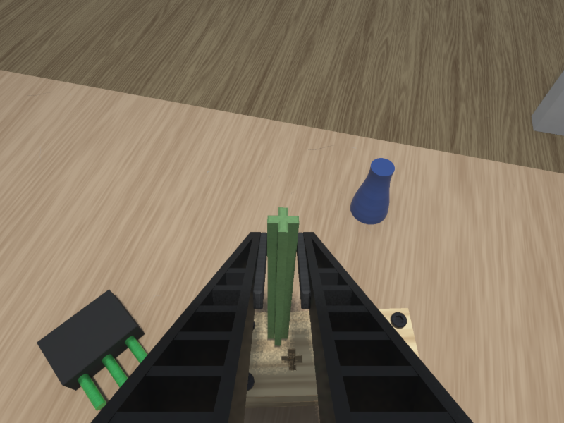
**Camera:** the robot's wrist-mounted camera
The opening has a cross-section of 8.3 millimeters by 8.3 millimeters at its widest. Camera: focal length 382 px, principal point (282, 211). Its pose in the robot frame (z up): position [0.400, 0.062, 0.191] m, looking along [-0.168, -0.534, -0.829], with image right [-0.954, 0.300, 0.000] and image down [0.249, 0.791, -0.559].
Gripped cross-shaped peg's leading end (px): (277, 336)
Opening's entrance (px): (292, 359)
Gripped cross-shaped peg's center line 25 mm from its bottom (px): (279, 308)
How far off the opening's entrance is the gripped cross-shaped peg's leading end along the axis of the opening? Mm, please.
Can't tell exactly from nearly end-on: about 1 to 19 mm. A look from the side would help.
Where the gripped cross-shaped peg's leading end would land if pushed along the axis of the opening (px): (277, 339)
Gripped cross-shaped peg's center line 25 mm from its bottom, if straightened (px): (277, 315)
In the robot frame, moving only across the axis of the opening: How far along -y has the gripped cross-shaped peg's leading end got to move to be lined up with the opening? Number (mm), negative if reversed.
-9.4
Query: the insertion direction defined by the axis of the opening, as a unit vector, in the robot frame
[0.00, 0.00, -1.00]
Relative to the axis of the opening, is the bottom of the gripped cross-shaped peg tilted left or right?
Left
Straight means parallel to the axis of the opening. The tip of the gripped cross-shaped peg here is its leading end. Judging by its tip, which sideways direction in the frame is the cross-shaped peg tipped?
Left
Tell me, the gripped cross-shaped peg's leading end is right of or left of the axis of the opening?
Left
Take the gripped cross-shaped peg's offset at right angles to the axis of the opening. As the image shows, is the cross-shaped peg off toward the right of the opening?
No
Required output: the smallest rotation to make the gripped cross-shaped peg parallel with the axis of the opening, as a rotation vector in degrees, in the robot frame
[-6, 3, 0]
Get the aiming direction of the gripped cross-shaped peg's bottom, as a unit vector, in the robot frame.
[0.06, 0.10, -0.99]
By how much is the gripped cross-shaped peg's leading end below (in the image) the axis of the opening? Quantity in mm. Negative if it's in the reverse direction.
-8.0
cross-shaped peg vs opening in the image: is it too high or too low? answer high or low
high
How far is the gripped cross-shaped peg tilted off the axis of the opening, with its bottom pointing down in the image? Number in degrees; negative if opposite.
+6
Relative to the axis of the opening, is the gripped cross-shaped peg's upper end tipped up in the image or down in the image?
Up
